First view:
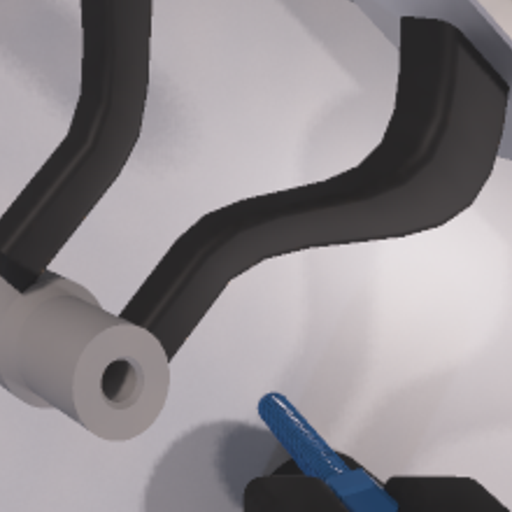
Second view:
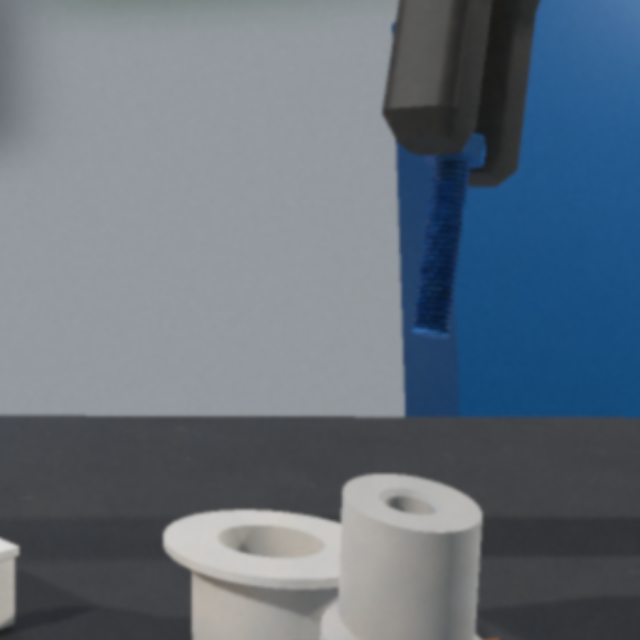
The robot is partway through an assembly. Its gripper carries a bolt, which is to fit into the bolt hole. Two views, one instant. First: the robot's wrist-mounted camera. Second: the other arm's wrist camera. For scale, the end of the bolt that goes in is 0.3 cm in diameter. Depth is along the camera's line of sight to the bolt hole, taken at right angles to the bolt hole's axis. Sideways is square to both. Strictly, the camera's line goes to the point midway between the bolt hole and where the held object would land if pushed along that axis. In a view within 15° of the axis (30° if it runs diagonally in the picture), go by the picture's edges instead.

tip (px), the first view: (273,407)
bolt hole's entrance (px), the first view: (122,382)
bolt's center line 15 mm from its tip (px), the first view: (348,497)
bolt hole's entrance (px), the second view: (410,501)
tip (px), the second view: (429,335)
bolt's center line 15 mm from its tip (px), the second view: (451,168)
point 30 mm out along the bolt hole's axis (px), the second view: (426,181)
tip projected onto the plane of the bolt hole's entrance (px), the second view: (419,527)
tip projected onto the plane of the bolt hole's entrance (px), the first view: (157,349)
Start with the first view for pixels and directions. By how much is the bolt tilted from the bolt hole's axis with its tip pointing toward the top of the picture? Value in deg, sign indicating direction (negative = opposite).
+14
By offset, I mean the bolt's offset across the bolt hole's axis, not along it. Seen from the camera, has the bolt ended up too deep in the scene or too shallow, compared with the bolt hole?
Too deep
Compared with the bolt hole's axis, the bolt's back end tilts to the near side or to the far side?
near side
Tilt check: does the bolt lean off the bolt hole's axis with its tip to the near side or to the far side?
far side
